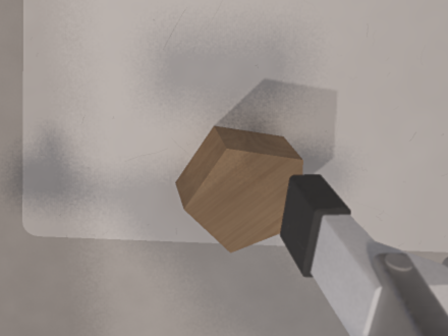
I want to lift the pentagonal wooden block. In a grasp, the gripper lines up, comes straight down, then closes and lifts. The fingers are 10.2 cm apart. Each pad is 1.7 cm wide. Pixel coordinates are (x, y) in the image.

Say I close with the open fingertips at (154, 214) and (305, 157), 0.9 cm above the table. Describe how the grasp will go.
It's held firmly, and lifts cleanly.
